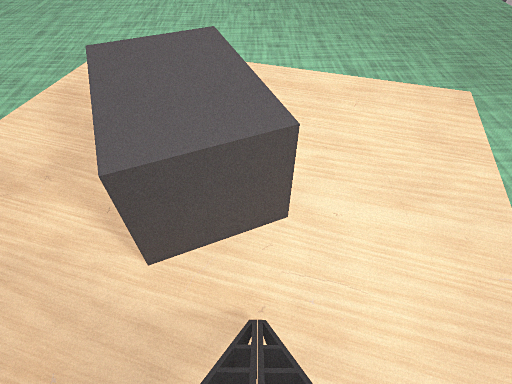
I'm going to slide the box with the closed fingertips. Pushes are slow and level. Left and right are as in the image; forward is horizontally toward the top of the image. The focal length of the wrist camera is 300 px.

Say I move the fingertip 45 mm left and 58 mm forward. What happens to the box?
It slides, and turns clockwise by about 10° (seen from above).

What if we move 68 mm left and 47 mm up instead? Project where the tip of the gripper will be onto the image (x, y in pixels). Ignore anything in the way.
(26, 271)

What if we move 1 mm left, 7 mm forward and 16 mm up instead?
(254, 292)

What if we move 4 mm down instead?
(258, 328)
